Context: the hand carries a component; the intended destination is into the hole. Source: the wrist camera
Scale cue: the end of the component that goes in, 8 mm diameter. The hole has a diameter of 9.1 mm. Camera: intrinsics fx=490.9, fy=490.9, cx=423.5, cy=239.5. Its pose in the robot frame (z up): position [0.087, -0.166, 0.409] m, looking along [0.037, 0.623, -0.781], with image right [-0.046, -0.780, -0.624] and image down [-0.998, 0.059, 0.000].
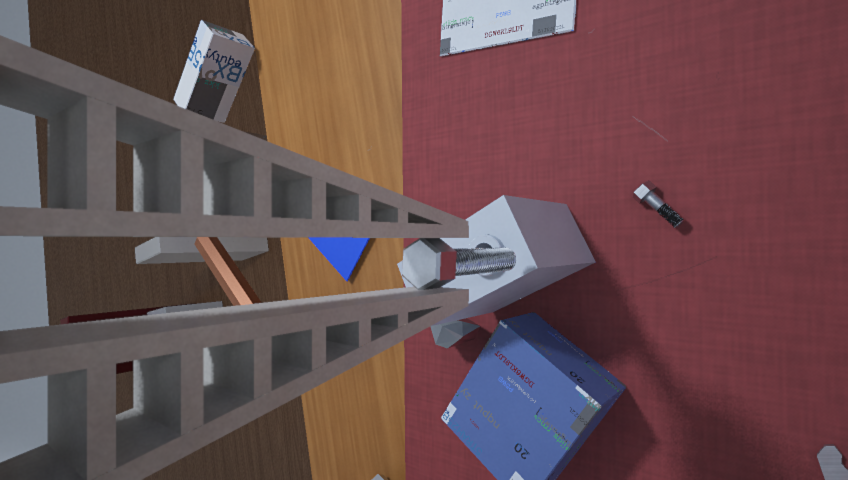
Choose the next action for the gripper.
Move the component 2 mm up in the image and 13 mm farther from the camera. Then guide it straight in.
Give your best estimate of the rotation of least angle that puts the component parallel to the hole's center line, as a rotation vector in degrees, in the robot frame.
[0, 0, 0]
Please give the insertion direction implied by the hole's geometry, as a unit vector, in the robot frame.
[0.00, 0.00, -1.00]
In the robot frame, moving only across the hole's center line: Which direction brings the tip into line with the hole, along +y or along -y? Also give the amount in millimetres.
+y, 13 mm
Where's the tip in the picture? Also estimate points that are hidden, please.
(506, 259)
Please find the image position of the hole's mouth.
(483, 255)
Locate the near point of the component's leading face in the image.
(516, 258)
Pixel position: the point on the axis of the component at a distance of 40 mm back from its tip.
(432, 263)
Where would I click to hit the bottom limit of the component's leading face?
(506, 270)
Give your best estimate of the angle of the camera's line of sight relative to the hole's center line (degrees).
32 degrees
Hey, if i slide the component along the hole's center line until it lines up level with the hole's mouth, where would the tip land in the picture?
(516, 258)
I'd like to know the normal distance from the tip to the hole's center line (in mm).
13 mm
